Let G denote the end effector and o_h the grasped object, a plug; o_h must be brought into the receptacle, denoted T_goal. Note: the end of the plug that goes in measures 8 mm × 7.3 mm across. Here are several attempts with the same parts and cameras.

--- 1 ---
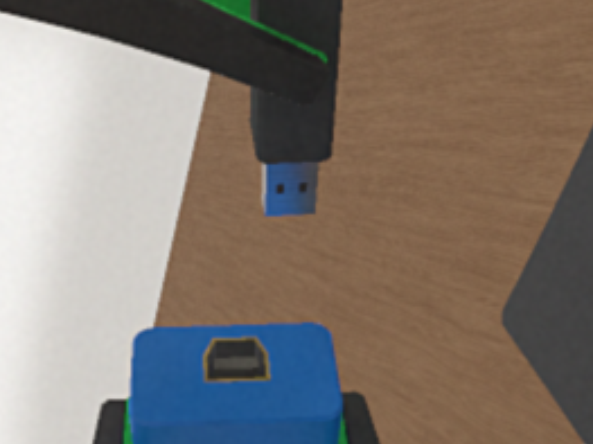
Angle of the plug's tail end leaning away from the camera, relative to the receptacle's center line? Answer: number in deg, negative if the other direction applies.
-3
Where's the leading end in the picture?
(287, 201)
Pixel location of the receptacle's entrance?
(235, 359)
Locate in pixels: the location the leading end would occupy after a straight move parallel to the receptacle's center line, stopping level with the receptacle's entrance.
(285, 248)
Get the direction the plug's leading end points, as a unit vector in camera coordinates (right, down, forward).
[0.03, 0.73, 0.69]

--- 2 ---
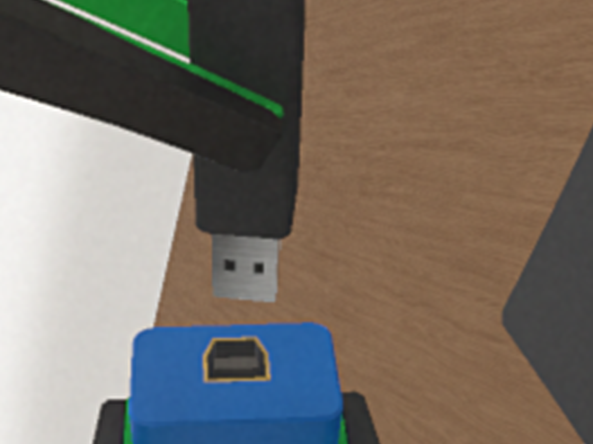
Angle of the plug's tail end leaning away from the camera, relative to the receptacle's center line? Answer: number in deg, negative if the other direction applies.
0
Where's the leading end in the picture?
(247, 282)
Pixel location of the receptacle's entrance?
(235, 359)
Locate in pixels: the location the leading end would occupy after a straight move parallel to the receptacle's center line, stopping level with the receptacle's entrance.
(246, 375)
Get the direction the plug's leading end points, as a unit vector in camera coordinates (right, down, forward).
[0.03, 0.76, 0.65]
